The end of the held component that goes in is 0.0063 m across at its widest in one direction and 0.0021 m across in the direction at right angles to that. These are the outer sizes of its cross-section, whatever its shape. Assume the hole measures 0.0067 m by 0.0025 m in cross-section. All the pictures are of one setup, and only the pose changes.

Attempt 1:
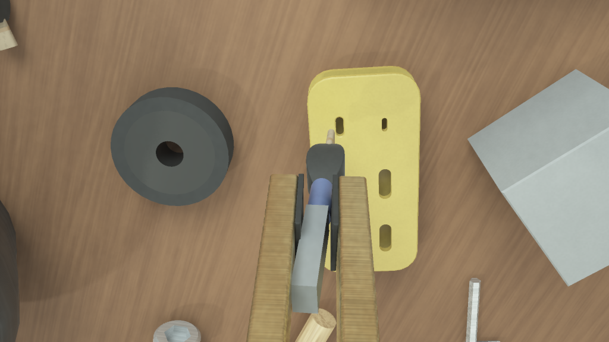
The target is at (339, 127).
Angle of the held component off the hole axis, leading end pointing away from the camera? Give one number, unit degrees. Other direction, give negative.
-10

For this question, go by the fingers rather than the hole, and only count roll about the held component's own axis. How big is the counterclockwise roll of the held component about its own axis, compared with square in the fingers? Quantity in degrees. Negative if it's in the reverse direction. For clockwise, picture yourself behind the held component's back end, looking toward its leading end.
3

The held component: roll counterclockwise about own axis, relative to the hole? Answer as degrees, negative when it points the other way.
-2

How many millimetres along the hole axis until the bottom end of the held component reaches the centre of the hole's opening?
9 mm

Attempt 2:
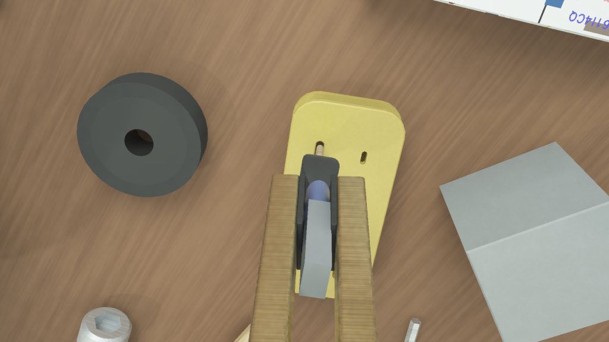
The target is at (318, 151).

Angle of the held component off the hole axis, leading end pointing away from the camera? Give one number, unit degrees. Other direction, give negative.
0

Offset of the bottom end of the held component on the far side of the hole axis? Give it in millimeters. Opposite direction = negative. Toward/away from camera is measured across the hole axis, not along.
0

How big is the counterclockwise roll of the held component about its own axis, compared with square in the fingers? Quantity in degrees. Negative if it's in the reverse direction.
-8

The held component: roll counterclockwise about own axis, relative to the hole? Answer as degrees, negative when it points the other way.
0

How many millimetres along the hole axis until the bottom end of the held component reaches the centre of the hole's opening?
2 mm

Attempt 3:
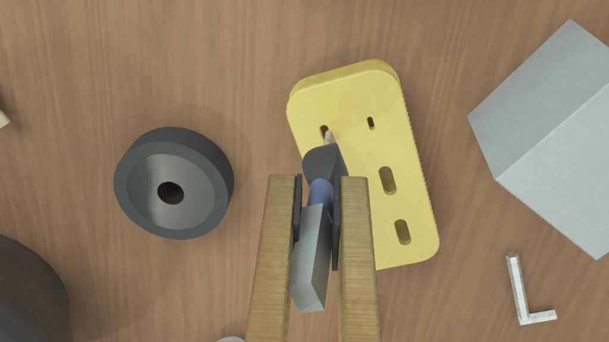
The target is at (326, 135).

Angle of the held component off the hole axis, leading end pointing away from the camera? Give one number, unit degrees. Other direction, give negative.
-5

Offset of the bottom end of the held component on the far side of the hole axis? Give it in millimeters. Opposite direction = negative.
0

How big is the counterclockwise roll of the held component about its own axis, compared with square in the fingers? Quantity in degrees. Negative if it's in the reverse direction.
21

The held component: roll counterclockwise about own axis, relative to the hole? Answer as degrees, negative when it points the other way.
2

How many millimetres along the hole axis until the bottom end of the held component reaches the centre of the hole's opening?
2 mm

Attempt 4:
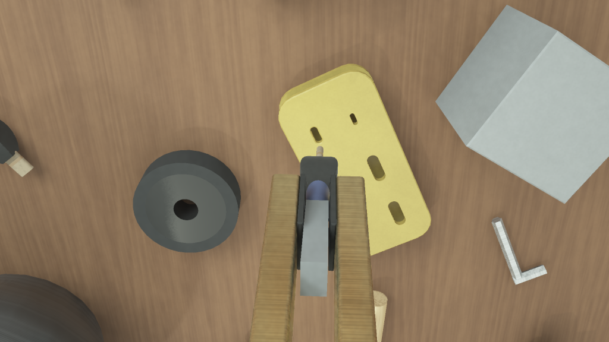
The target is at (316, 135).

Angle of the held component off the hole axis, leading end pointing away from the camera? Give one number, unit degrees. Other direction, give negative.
2

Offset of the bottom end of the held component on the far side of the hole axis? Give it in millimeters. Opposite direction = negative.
-3

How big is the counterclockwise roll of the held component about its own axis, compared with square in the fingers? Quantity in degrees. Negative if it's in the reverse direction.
0

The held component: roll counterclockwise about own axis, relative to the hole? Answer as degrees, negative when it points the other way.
-26

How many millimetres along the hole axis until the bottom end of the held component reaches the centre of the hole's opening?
24 mm

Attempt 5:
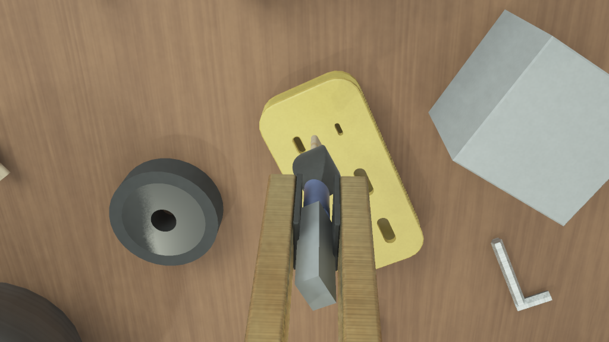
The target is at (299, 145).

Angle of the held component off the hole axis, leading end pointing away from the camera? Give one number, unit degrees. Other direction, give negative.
-6

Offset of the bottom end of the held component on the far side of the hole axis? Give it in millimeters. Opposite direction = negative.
-7

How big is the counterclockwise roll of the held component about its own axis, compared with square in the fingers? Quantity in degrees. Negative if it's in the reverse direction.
27

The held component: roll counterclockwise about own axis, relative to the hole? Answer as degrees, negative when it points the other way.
1

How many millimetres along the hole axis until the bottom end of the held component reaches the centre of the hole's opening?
12 mm
